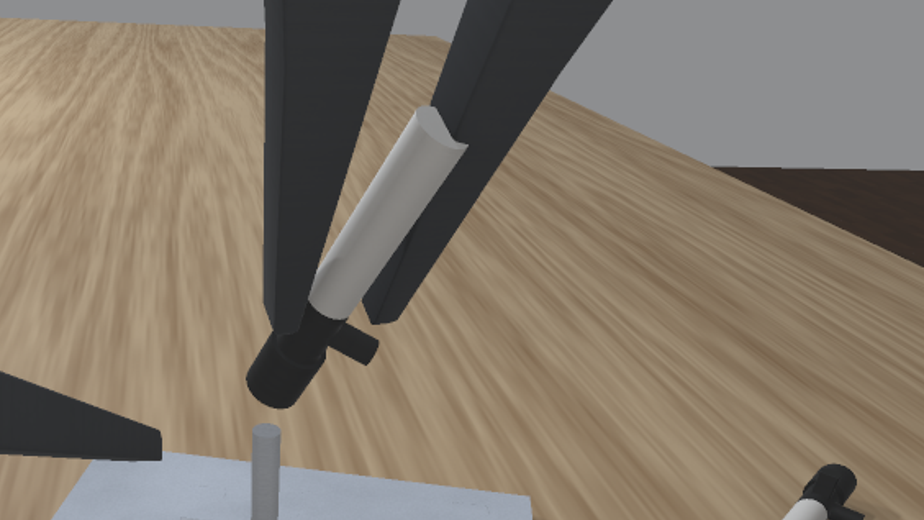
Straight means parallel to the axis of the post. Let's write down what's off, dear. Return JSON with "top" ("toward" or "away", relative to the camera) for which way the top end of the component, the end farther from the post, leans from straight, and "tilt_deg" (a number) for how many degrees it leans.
{"top": "toward", "tilt_deg": 22}

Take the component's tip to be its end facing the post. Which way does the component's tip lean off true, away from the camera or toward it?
Away

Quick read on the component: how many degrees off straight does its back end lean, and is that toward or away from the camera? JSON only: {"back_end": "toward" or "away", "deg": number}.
{"back_end": "toward", "deg": 22}

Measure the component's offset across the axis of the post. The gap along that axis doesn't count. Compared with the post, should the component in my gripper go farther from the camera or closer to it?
It should go closer to the camera.

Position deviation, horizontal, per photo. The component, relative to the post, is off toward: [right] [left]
Right

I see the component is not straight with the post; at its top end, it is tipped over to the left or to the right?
It is tipped to the right.

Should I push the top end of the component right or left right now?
Left
